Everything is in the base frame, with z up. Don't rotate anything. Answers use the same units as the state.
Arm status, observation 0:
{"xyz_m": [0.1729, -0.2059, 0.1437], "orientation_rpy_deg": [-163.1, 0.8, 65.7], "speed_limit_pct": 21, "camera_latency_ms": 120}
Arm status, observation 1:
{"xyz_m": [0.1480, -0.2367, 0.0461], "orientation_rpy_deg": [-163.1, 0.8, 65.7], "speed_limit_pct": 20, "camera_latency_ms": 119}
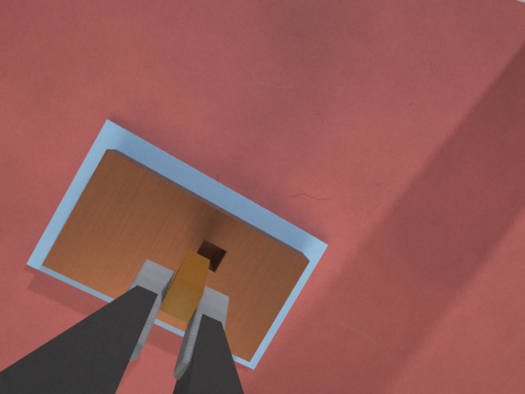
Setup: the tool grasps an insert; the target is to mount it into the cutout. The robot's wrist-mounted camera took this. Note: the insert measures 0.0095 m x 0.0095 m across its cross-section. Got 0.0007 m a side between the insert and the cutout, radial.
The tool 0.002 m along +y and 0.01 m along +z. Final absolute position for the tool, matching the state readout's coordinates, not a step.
[0.1480, -0.2347, 0.0561]
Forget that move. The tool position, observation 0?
[0.1729, -0.2059, 0.1437]
